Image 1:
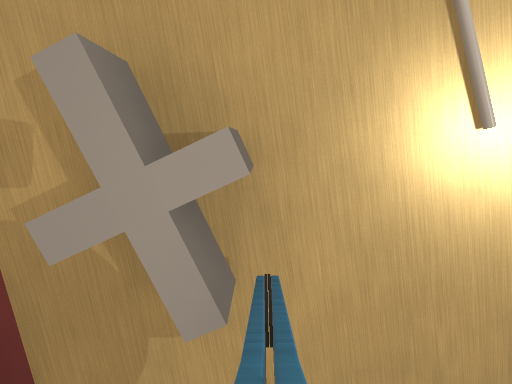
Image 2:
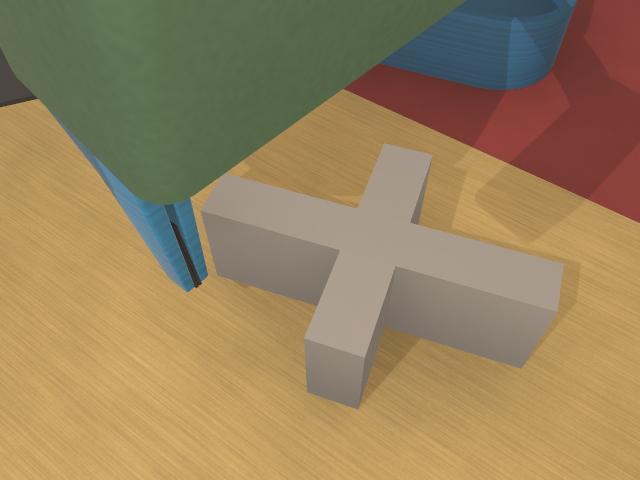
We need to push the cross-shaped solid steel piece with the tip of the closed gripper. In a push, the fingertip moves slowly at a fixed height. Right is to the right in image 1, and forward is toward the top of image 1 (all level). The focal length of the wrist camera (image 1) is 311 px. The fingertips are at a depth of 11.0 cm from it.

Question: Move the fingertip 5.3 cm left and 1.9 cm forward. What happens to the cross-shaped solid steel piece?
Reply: It slides, and turns clockwise by about 40° (seen from above).
